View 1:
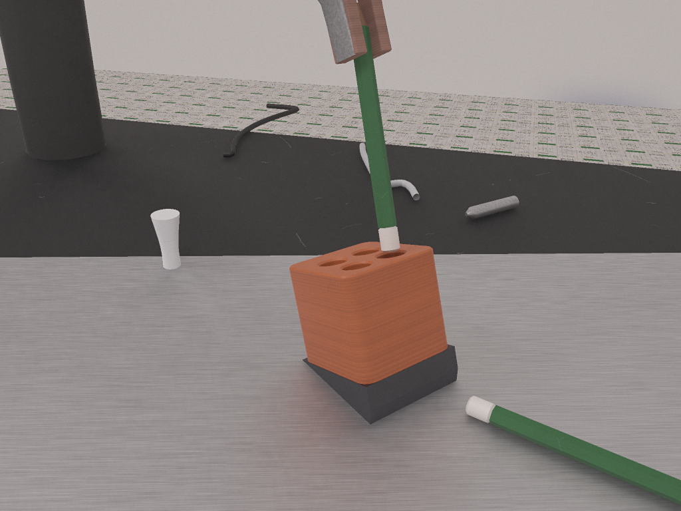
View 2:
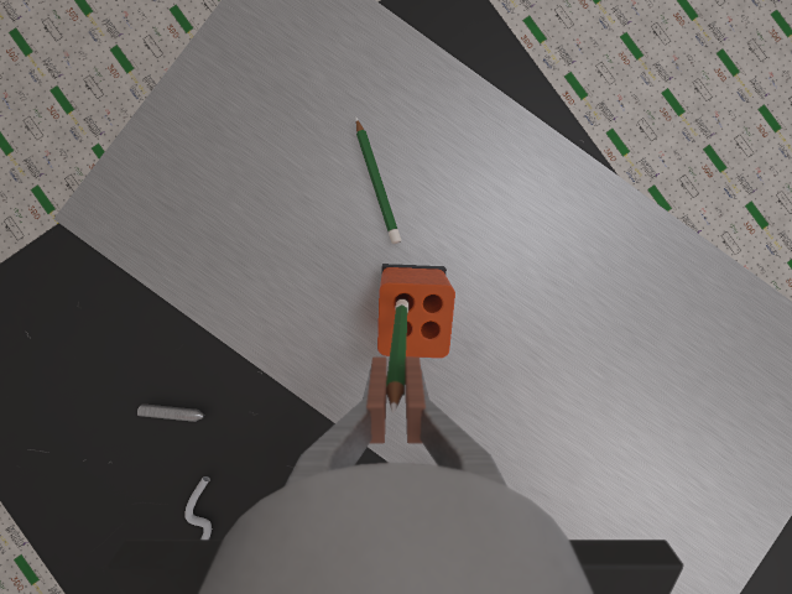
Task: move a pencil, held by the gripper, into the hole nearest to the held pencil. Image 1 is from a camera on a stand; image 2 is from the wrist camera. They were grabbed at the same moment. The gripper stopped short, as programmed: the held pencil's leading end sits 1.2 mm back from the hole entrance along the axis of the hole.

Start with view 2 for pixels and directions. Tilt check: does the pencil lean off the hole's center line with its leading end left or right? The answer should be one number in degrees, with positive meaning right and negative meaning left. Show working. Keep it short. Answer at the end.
Leading end at (402, 304)
50 mm back along its center line: (399, 335)
If it were straight, that would be at (403, 334)
The difference has a component of 4.4 px left
At about 1.83 px/mm, that's 4.4 / 1.83 = 2.4 mm
Its back end leans asin(2.4 / 50) = 3° that way, so its leading end points right
Answer: 3

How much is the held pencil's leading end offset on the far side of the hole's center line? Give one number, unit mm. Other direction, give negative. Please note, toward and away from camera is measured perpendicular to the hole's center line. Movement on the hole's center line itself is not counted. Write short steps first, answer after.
View 2: leading end at (402, 304), hole at (404, 303)
View 1: leading end at (391, 250), hole at (390, 254)
Let g be the gap along the axis, d the offset away from view 2's camera, and s the offset to the right in view 2
s ≈ -1.4 mm
In view 2 it looks 1.1 mm out along the axis: 0.32 g + 0.95 d + 0.01 s = 1.1
In view 1 it looks 1.5 mm out along the axis: 0.98 g + 0.15 d - 0.14 s = 1.5
Solving: g = 1.2 mm, d = 0.8 mm
Answer: 0.8
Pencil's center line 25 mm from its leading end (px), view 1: (383, 197)
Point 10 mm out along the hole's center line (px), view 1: (387, 233)
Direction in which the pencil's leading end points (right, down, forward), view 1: [0.15, 0.98, 0.16]
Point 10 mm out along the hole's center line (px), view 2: (404, 307)
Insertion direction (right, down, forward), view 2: [0.00, -0.30, 0.95]
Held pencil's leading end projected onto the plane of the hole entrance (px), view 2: (402, 304)
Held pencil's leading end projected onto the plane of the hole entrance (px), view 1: (391, 253)
